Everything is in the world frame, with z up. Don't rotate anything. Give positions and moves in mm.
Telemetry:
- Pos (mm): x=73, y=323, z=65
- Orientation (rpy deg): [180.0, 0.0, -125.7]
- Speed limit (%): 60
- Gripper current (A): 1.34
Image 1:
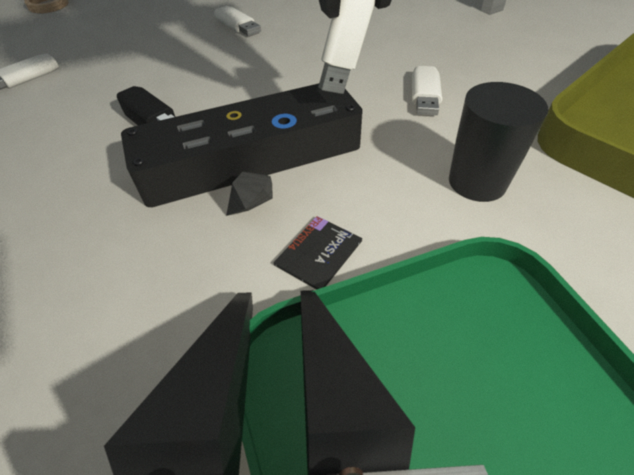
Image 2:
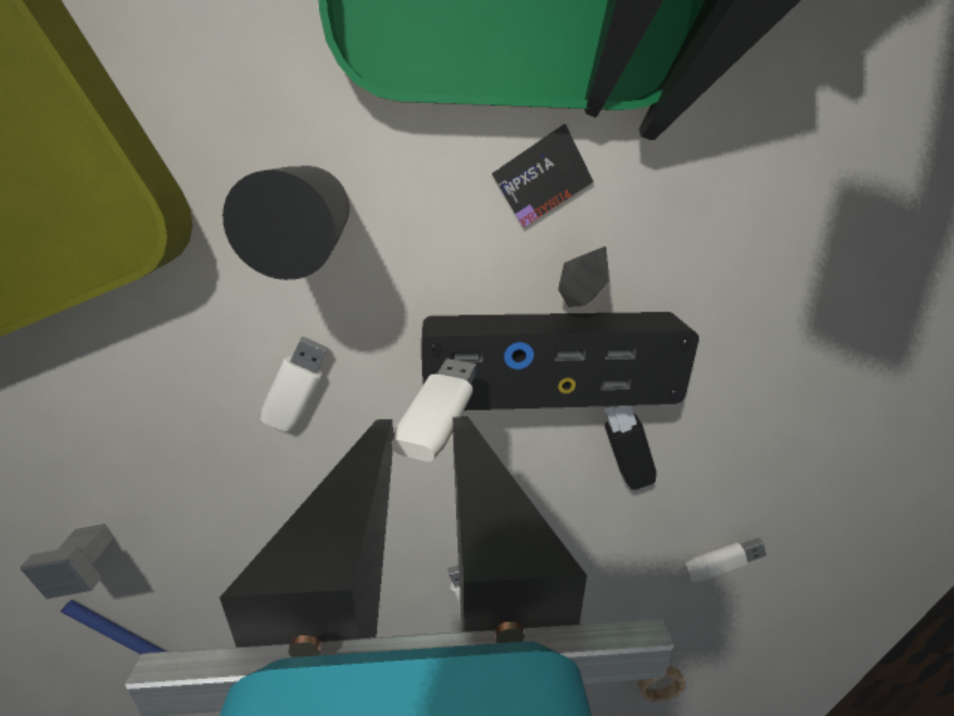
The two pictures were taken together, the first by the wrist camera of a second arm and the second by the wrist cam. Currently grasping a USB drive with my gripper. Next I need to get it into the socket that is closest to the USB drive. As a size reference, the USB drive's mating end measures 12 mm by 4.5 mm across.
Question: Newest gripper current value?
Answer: 1.34 A
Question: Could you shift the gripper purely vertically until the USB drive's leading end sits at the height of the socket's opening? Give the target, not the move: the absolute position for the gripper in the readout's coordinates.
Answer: x=73, y=323, z=54
